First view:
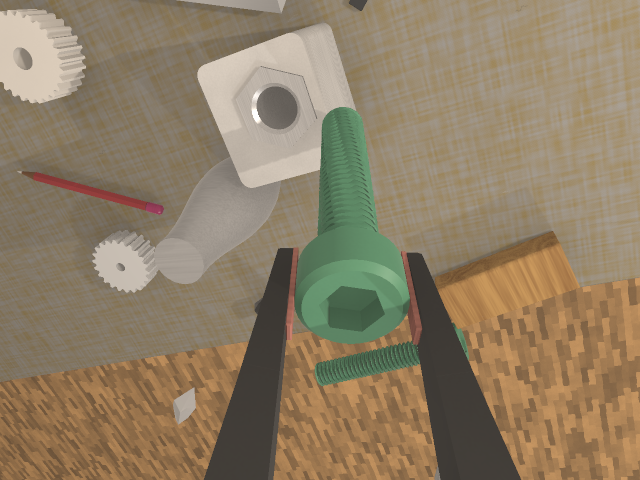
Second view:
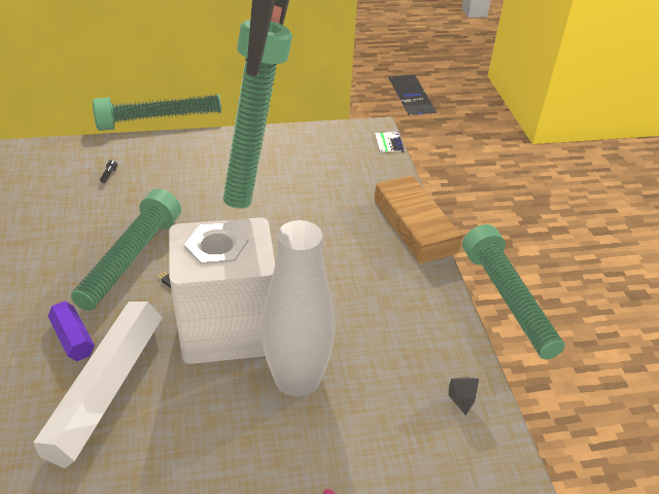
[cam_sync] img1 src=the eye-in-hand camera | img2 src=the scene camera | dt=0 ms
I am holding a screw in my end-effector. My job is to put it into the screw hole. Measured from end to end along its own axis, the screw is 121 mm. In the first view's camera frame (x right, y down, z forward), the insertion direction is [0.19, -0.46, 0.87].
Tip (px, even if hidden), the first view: (342, 126)
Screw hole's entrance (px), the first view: (275, 109)
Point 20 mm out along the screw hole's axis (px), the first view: (263, 118)
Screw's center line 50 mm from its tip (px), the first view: (345, 178)
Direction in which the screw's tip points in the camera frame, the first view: [0.02, -0.59, 0.80]
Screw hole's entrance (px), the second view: (216, 241)
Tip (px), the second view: (237, 201)
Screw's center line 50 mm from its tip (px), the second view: (248, 135)
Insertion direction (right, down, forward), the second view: [-0.04, 0.74, 0.68]
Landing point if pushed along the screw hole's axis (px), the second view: (237, 210)
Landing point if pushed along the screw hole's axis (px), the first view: (344, 122)
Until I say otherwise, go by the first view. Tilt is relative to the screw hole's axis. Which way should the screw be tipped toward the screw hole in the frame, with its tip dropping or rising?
dropping
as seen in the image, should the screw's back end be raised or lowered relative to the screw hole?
it should be raised.
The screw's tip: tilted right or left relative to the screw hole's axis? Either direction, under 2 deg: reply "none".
Left
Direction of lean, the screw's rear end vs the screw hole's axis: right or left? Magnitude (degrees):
Right, 10 deg
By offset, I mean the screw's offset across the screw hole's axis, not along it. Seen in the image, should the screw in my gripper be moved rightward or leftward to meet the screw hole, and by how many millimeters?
Leftward, 34.4 mm
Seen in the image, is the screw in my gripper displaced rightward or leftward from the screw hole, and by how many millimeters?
Rightward, 34.4 mm
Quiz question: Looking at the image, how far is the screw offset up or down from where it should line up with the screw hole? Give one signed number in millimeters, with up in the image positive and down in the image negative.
-4.9 mm
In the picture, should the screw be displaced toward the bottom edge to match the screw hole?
No
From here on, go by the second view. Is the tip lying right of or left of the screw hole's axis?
Right
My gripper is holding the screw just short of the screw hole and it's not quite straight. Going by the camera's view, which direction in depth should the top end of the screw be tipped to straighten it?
Toward the camera
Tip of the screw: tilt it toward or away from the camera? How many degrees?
Away, 7°
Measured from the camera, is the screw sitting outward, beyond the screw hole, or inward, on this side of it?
Outward
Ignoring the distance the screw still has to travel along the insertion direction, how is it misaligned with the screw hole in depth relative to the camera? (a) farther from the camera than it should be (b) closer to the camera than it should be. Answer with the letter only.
a
